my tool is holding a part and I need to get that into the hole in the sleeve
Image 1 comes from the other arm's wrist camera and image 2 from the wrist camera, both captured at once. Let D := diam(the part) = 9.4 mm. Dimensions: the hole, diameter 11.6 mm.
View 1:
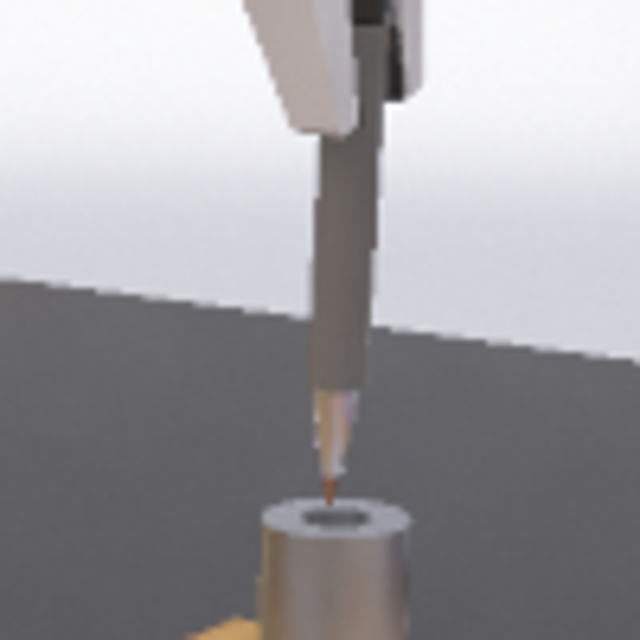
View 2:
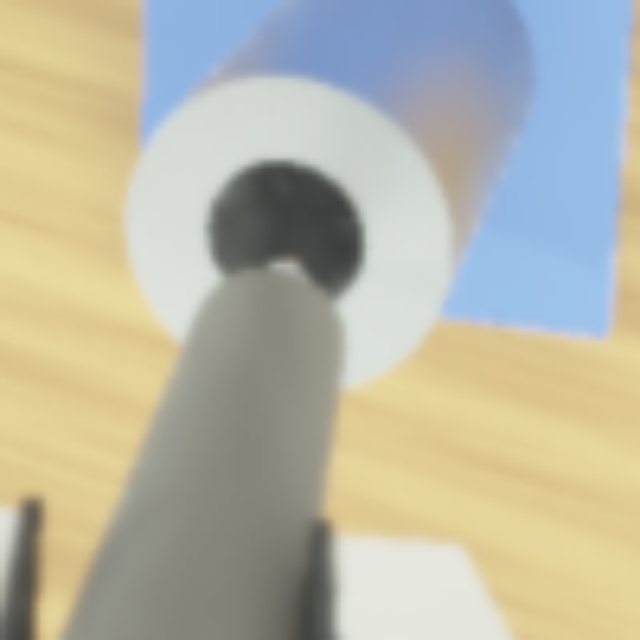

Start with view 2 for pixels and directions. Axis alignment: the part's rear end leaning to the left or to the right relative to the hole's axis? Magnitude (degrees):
10° right

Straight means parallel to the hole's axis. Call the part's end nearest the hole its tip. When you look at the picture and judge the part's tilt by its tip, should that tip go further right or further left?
The tip should go further right.

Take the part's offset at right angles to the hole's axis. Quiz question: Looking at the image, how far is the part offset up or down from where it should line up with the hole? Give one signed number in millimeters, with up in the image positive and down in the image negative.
-0.9 mm

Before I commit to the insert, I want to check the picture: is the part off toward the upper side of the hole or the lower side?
It's off toward the lower side in the picture.

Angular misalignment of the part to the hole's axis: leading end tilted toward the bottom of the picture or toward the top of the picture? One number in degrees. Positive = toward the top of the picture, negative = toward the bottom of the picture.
-8

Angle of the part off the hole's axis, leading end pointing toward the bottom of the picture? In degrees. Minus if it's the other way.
8

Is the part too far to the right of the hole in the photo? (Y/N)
Y

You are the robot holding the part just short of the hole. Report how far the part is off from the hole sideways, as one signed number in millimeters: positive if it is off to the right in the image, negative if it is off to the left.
+1.0 mm
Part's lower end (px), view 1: (328, 503)
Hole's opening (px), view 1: (336, 517)
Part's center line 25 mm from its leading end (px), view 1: (337, 358)
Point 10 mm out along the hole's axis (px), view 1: (337, 456)
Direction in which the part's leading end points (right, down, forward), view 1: [-0.04, 0.92, 0.40]
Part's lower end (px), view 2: (290, 263)
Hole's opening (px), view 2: (285, 238)
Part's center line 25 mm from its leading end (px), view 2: (263, 361)
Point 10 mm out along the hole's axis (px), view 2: (249, 290)
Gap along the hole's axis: 2.4 mm
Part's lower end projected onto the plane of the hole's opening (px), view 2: (298, 251)
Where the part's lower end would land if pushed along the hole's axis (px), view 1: (328, 518)
